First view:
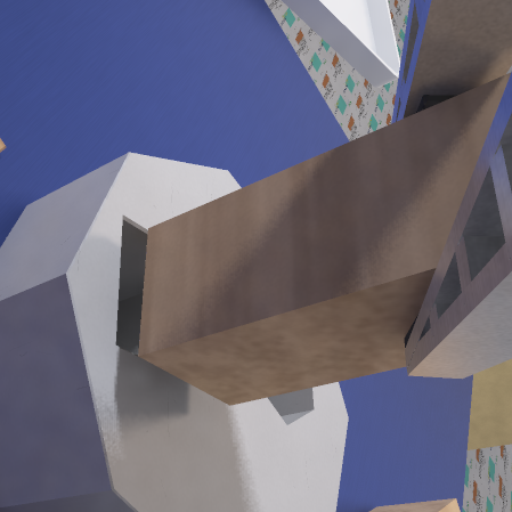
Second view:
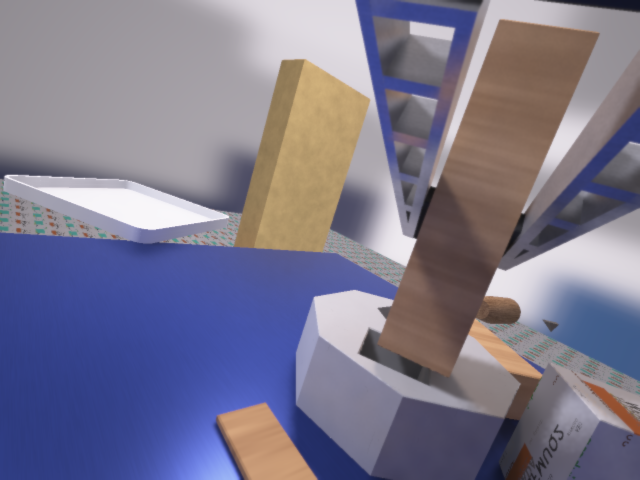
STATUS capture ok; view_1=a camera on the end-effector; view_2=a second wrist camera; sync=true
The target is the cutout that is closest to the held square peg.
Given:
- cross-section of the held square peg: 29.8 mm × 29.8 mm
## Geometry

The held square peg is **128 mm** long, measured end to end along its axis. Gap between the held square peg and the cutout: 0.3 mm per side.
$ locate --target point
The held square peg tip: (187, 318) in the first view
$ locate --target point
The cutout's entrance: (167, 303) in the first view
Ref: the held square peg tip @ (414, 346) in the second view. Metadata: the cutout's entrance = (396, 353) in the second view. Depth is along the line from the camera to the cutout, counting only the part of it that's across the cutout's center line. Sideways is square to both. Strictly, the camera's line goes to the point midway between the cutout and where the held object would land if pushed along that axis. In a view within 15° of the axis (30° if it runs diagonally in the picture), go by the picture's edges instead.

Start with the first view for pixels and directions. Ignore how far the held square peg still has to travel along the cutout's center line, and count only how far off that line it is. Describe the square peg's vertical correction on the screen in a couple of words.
Move it up

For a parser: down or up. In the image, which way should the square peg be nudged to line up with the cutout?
up

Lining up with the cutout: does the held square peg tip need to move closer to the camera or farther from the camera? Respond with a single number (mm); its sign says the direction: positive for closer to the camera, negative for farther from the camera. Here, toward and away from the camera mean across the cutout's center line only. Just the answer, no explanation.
-4.4

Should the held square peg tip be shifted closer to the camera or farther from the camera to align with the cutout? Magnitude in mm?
4.4 mm farther

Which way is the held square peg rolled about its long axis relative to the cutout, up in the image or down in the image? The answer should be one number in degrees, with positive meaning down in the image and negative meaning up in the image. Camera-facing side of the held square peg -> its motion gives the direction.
-3

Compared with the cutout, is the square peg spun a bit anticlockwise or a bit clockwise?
clockwise

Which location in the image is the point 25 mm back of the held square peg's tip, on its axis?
(287, 285)

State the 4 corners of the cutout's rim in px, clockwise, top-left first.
(124, 218), (208, 269), (209, 386), (117, 344)

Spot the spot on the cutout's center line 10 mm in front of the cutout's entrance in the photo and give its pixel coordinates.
(202, 291)

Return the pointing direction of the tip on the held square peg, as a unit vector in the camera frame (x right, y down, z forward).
[-0.71, 0.30, 0.63]

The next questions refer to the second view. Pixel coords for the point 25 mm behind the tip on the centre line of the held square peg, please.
(434, 296)

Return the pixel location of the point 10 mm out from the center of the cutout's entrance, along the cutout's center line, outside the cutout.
(403, 333)

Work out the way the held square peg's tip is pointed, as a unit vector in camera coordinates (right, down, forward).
[-0.29, 0.93, 0.20]

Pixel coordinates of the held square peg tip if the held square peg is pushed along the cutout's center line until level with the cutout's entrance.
(409, 360)

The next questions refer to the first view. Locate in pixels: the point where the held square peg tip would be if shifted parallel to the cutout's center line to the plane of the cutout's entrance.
(162, 326)
